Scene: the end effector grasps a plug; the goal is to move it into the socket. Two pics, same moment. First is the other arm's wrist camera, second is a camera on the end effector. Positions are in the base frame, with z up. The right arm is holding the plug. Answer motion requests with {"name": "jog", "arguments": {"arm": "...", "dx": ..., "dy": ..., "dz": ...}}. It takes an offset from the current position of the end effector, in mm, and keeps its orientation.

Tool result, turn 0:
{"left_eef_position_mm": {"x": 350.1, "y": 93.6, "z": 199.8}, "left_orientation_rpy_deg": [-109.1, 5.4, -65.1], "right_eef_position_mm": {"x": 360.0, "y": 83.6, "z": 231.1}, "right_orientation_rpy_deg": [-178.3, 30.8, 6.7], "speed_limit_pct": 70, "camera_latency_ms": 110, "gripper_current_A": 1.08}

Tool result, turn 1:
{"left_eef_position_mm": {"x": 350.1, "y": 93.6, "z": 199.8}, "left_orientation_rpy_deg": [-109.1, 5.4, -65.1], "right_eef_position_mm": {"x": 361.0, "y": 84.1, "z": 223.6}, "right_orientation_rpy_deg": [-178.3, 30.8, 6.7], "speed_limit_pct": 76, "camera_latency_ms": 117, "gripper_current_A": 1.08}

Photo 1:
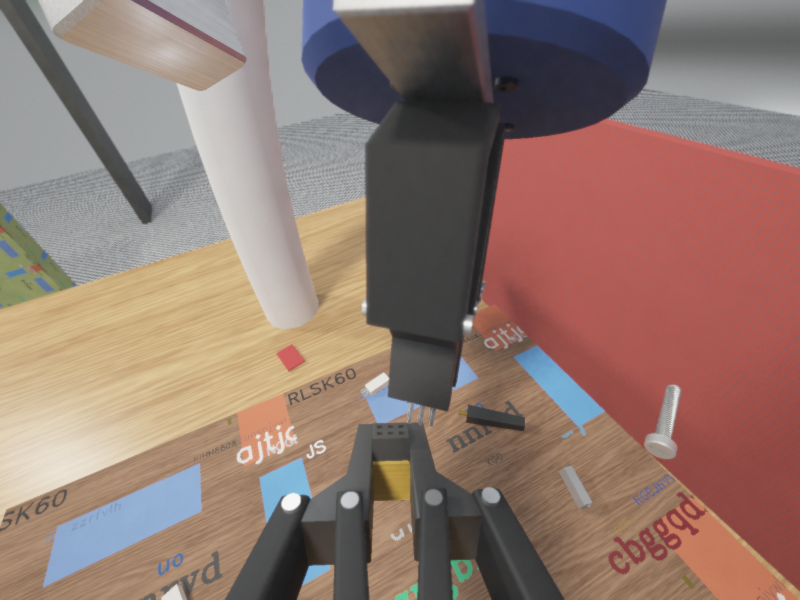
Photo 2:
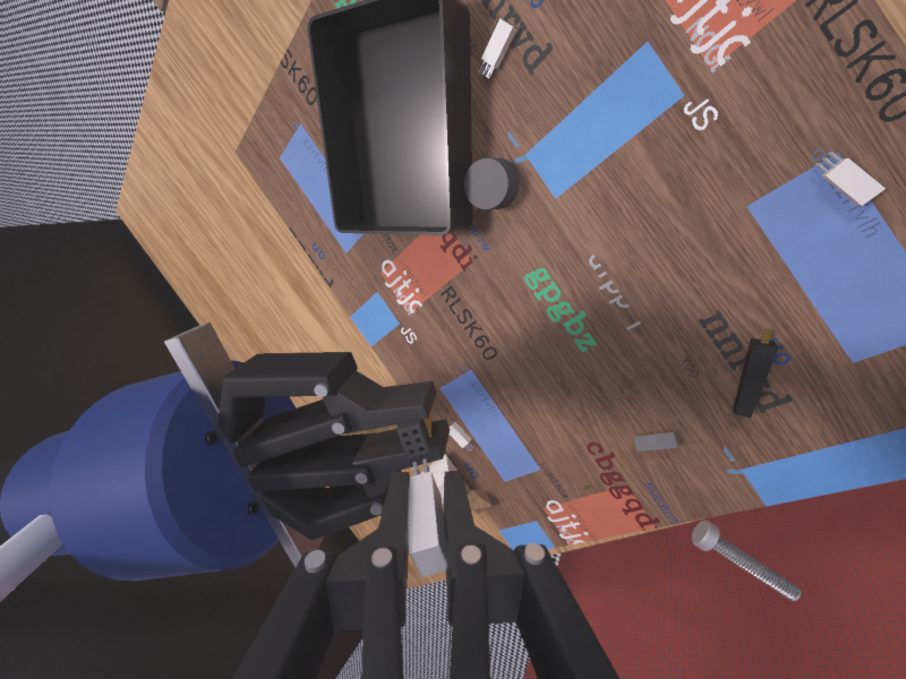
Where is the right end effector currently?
{"x": 361.0, "y": 84.1, "z": 223.6}
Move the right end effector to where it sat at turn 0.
{"name": "jog", "arguments": {"arm": "right", "dx": -1.0, "dy": -0.5, "dz": 7.5}}
